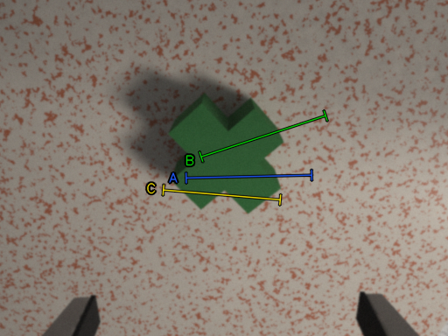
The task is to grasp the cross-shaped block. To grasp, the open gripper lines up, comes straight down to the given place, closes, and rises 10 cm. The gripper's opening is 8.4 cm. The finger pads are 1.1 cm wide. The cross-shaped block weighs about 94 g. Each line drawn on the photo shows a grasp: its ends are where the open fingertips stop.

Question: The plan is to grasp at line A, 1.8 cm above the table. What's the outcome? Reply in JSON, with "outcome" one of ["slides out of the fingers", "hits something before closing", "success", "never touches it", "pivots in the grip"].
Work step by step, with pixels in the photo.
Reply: Open fingertips: (186, 177) and (311, 175)
Way in: a finger hits the cross-shaped block at (182, 179).
Answer: {"outcome": "hits something before closing"}
